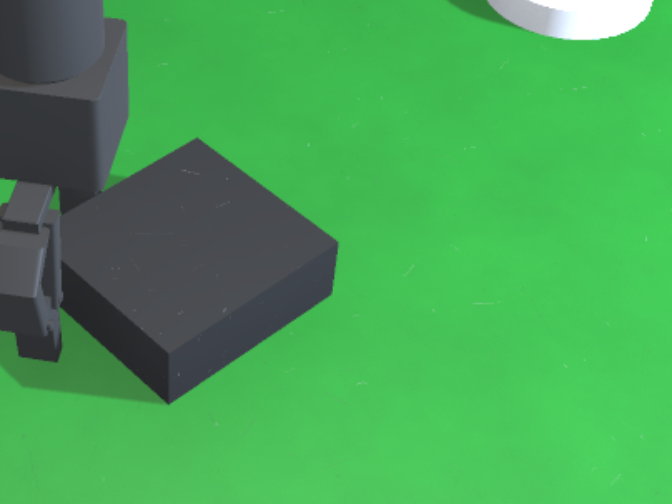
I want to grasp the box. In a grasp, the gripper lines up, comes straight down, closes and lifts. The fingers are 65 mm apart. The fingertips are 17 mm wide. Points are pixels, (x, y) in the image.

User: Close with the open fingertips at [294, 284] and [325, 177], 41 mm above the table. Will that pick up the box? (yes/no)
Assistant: no
